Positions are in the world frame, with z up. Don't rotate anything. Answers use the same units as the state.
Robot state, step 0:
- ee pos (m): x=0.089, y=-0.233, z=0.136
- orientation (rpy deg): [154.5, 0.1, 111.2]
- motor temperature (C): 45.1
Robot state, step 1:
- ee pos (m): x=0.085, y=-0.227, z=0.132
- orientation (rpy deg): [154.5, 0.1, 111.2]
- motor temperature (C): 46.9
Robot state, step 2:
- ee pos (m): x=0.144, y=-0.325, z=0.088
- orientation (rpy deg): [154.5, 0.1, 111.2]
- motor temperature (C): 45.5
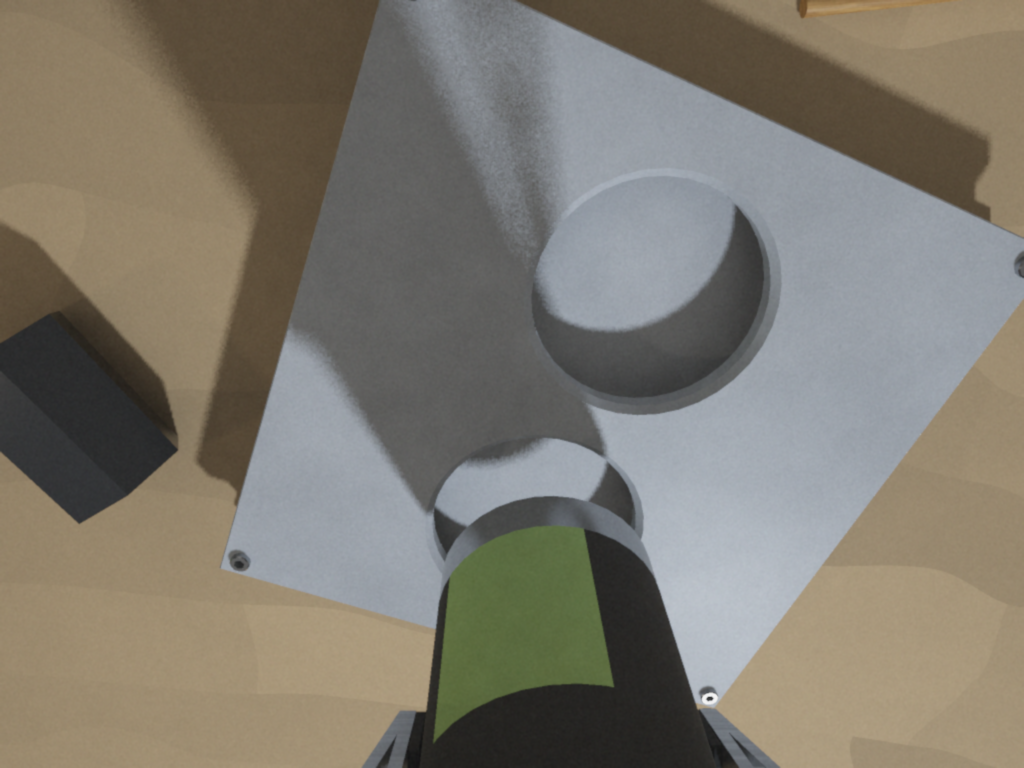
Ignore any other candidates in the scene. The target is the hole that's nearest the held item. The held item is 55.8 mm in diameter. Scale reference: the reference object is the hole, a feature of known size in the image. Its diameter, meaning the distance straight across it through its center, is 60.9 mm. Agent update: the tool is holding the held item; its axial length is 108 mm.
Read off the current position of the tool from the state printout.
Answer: x=0.144, y=-0.325, z=0.088
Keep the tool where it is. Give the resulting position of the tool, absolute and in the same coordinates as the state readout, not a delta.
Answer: x=0.144, y=-0.325, z=0.088
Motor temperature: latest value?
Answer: 45.5 C
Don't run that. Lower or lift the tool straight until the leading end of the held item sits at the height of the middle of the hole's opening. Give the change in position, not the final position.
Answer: x=0.000, y=0.000, z=-0.021
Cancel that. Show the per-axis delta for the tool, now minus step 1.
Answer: x=0.059, y=-0.098, z=-0.044
